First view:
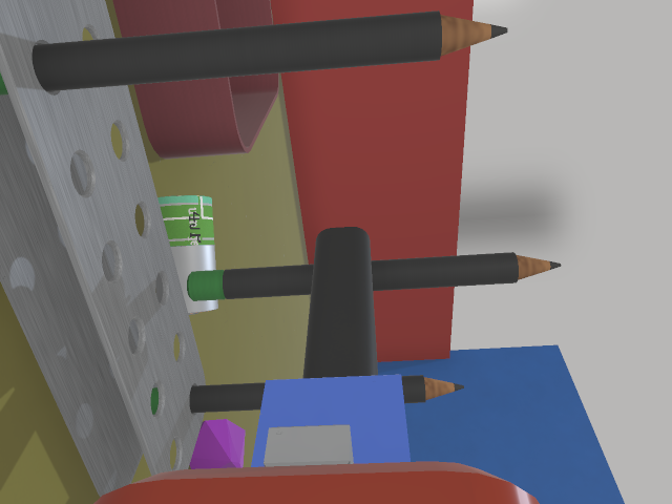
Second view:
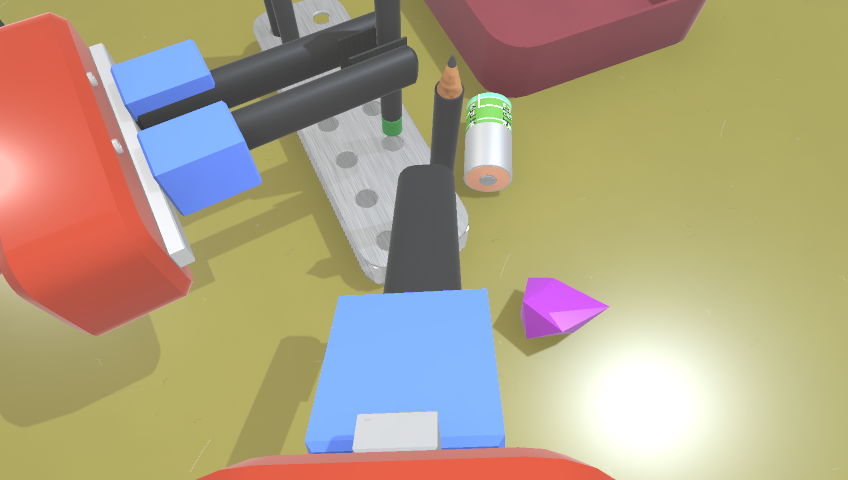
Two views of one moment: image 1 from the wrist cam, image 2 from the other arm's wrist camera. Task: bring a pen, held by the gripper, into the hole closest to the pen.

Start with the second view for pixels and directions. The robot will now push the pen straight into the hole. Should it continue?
Yes. It's lined up and straight, so guide it straight in.
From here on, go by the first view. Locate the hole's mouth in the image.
[162, 288]
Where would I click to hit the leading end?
[190, 286]
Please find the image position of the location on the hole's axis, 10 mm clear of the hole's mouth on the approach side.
[191, 286]
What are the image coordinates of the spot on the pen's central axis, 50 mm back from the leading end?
[334, 278]
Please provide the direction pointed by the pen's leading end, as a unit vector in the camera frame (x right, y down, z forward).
[-1.00, 0.06, 0.06]
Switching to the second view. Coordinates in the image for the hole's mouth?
[392, 142]
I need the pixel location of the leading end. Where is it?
[392, 130]
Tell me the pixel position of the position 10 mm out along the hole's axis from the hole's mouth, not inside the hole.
[392, 129]
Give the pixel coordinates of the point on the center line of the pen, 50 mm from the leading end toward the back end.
[389, 55]
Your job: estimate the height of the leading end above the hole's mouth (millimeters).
9.9 mm
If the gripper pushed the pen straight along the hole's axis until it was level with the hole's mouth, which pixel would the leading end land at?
[392, 142]
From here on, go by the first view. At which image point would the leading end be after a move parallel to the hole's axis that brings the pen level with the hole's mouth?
[162, 288]
